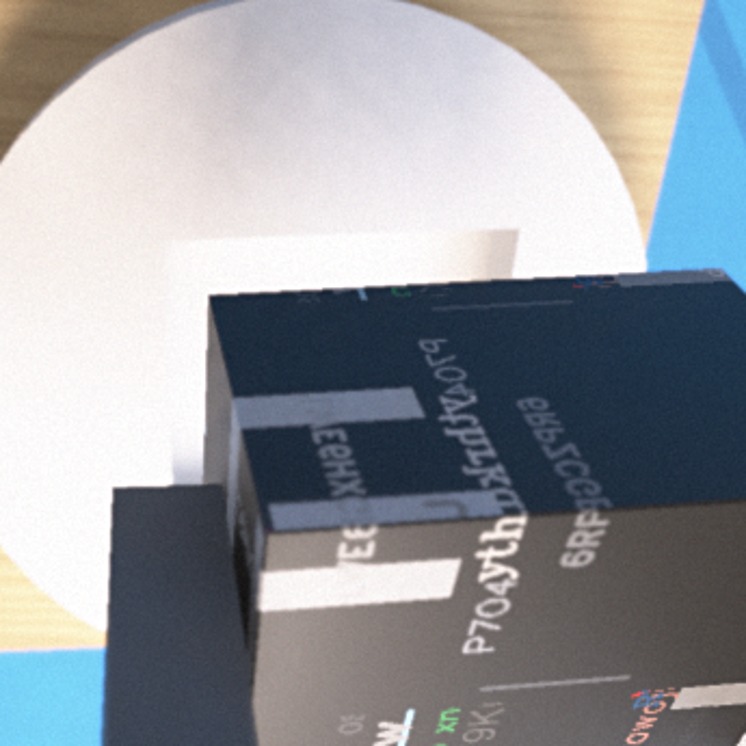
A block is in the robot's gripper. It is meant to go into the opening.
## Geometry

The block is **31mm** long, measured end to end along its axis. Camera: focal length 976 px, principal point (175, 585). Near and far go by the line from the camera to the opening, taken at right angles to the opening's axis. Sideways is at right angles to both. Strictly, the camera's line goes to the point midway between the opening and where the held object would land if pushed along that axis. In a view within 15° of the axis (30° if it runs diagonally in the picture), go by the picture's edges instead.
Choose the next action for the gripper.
Tilt the block's back end 12° toward the viewer, pivoting on its leading end. Move the block 5.8 mm to the left and 7.4 mm away from the viewer. Then push it straight in.
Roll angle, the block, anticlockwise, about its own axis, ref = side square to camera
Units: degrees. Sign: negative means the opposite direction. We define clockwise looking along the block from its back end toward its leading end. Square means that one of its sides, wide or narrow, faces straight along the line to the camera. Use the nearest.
-27
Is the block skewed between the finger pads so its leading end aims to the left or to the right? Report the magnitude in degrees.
left, 4°
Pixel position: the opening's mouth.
(331, 402)
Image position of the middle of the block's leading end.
(420, 482)
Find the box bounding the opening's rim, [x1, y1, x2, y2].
[162, 227, 520, 547]
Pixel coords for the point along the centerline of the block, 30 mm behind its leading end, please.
(517, 708)
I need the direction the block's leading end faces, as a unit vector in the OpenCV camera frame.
[-0.10, -0.71, 0.69]
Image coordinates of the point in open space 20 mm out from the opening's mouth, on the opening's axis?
(356, 463)
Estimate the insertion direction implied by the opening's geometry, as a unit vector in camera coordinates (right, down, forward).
[-0.03, -0.56, 0.83]
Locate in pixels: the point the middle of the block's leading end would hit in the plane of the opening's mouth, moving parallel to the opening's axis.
(349, 341)
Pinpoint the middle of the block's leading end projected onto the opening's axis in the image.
(393, 556)
